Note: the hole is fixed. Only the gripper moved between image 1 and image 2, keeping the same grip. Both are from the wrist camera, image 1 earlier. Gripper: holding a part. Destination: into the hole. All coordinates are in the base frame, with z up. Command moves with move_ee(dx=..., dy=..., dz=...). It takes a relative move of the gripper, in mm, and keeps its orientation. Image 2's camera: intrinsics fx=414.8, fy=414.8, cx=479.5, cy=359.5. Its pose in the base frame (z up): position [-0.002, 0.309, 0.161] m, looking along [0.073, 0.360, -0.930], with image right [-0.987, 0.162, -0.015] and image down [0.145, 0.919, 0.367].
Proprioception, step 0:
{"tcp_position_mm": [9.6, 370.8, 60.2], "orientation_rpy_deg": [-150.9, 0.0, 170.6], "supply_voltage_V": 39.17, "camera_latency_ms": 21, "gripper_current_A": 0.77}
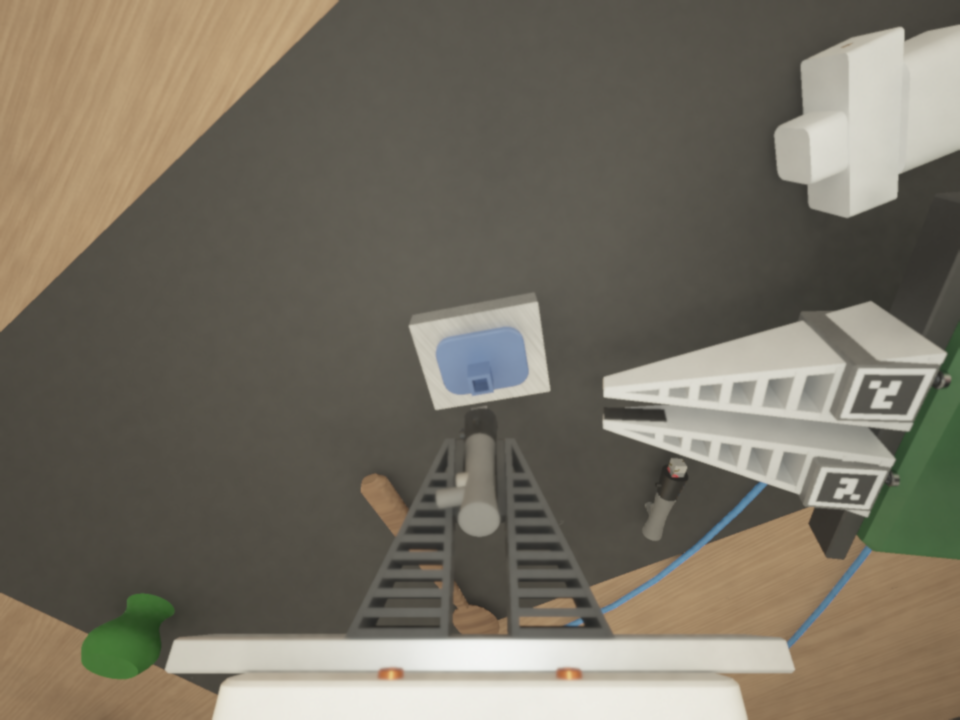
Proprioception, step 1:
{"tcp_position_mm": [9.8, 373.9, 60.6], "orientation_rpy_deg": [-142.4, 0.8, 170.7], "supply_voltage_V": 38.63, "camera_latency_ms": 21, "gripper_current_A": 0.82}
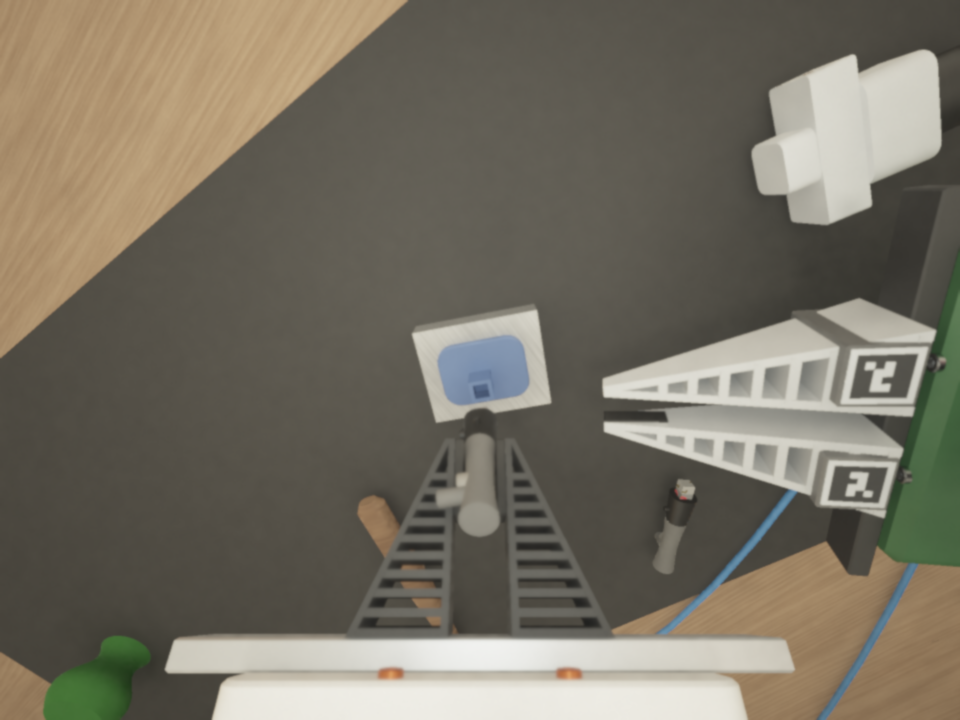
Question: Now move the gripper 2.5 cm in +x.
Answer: move_ee(dx=25.0, dy=0.0, dz=0.0)

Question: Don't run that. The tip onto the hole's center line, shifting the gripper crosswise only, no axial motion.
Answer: move_ee(dx=0.0, dy=0.0, dz=0.0)

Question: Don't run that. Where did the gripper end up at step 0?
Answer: [9.6, 370.8, 60.2]
